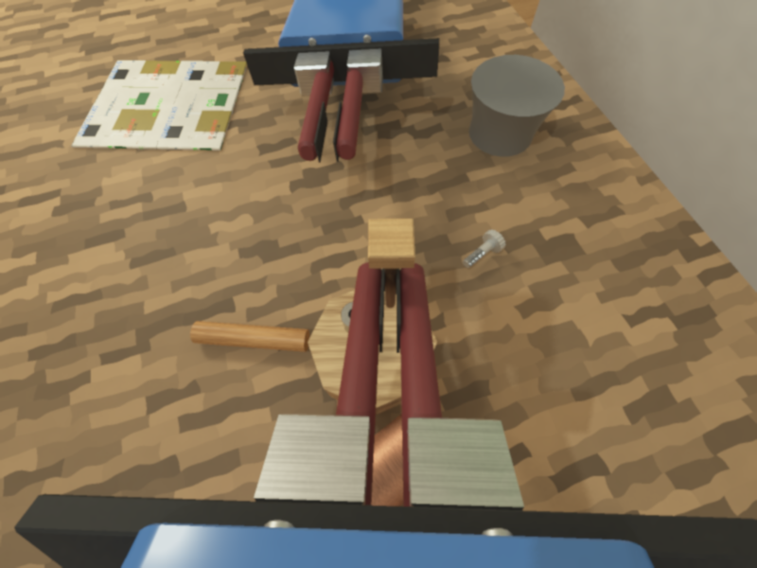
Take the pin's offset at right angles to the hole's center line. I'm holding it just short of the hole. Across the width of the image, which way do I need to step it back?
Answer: To the left.
